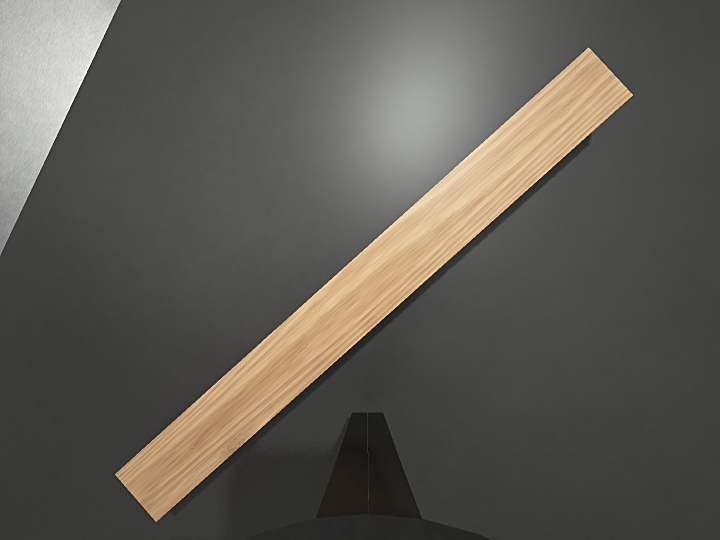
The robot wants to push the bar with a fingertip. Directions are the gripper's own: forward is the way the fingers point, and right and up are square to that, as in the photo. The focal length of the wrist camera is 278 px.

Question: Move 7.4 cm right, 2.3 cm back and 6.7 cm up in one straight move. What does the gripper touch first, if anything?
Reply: Nothing

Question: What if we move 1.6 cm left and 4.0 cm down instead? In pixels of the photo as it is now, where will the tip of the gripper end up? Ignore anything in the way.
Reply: [332, 512]

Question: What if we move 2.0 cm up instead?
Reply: [367, 372]

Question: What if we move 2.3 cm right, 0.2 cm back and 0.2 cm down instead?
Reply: [421, 426]

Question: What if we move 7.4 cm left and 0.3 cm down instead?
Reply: [198, 426]
